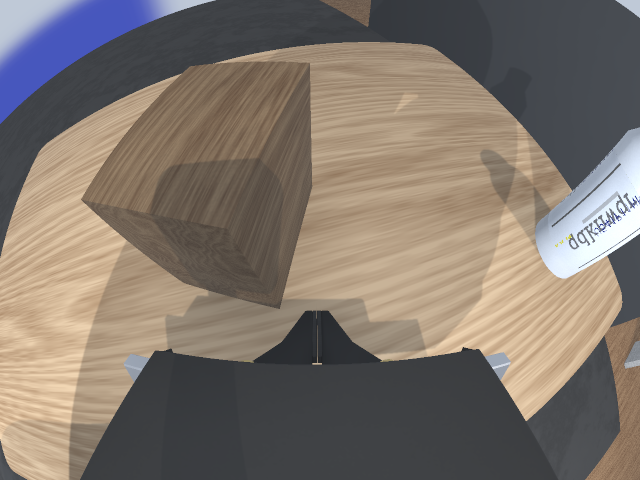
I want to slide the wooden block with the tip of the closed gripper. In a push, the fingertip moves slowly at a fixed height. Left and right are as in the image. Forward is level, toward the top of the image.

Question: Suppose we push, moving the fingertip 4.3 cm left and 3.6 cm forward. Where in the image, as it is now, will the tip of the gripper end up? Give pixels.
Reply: (233, 240)

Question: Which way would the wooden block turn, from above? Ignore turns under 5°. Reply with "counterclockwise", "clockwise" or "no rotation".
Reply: clockwise

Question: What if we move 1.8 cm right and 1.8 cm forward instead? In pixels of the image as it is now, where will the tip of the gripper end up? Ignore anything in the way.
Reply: (354, 275)
